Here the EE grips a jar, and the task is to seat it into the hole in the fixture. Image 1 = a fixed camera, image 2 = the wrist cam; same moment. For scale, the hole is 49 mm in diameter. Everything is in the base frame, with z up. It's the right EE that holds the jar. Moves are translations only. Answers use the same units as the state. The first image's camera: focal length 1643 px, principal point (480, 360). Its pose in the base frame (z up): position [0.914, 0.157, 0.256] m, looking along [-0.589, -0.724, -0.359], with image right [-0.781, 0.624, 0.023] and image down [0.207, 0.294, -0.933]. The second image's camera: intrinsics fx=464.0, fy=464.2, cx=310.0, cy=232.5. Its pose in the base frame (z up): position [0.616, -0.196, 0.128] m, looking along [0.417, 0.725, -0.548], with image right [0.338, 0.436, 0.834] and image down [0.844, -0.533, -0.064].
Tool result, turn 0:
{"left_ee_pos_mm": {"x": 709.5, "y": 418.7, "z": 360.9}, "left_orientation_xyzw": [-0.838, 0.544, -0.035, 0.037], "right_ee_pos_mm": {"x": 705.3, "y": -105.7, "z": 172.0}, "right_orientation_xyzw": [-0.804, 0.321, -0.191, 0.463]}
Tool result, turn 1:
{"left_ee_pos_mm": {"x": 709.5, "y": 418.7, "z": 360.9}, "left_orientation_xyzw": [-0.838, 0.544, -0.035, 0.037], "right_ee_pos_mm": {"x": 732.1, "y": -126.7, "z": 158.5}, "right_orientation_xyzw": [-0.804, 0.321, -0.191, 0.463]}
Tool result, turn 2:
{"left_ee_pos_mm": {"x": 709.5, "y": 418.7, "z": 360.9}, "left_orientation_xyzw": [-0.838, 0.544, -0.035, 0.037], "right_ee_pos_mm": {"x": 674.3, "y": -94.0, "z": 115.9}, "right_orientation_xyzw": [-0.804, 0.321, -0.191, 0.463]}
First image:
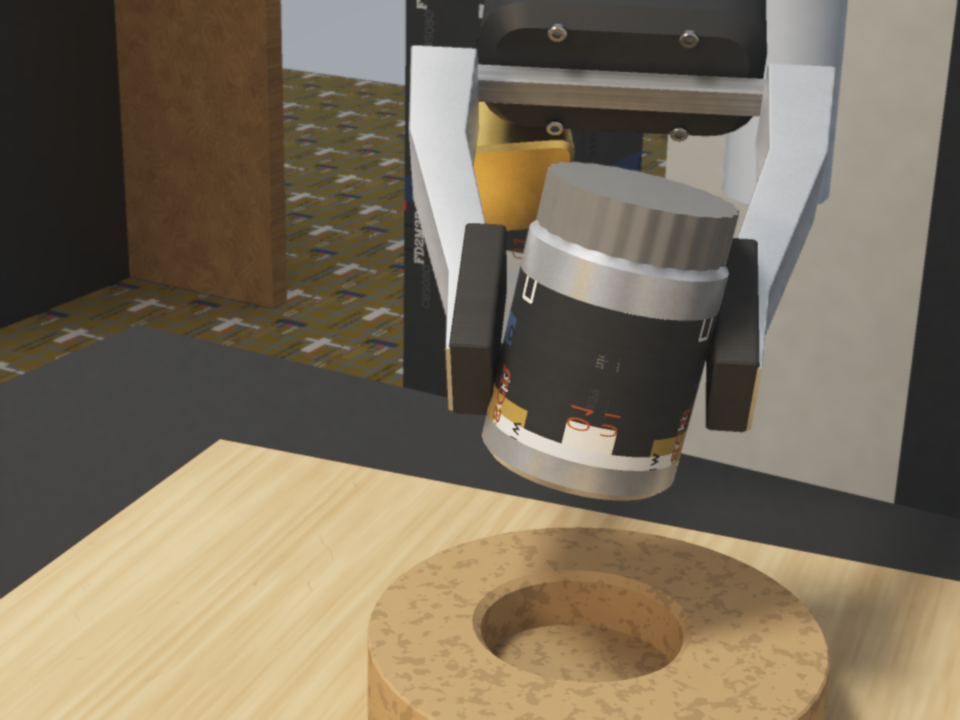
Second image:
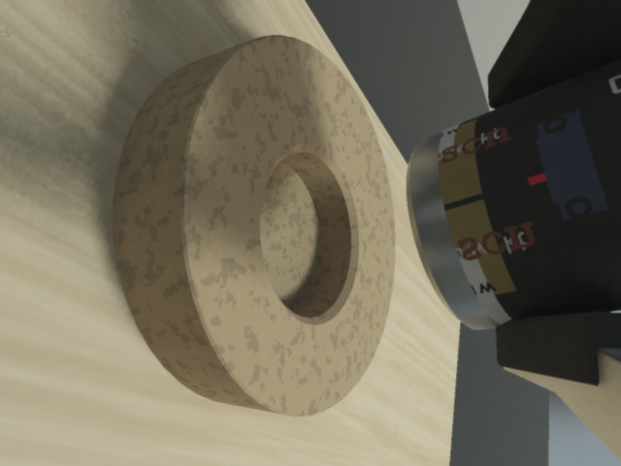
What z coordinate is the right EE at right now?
115.9
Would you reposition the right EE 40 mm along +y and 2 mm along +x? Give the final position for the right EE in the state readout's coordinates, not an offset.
{"x": 676.3, "y": -54.0, "z": 115.9}
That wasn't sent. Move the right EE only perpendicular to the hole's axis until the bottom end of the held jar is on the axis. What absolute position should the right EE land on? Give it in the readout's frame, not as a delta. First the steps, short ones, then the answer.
Now at {"x": 674.3, "y": -94.0, "z": 115.9}
Move by {"x": 0.7, "y": 5.7, "z": 0.0}
x: 674.3 + 0.7 = 675.0
y: -94.0 + 5.7 = -88.3
z: 115.9 + 0.0 = 115.9
Answer: {"x": 675.0, "y": -88.3, "z": 115.9}
